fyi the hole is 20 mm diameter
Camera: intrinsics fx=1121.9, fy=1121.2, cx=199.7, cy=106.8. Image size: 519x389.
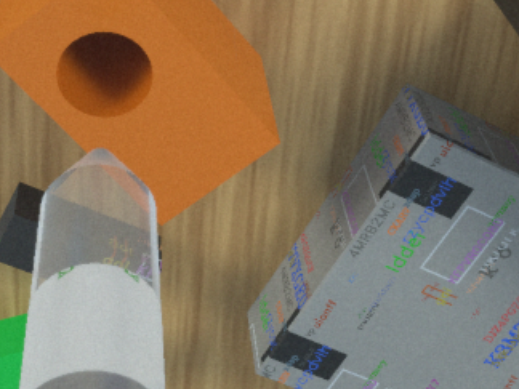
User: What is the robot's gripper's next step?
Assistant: It's lined up and straight, so slide it straight in.
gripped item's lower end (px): [100, 159]
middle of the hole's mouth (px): [104, 75]
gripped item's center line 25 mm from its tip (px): [97, 240]
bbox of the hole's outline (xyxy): [56, 31, 152, 117]
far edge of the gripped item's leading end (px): [99, 170]
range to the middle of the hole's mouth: 23.4 cm
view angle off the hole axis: 27°
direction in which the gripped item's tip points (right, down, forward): [-0.06, -0.48, 0.88]
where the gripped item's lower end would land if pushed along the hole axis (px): [104, 74]
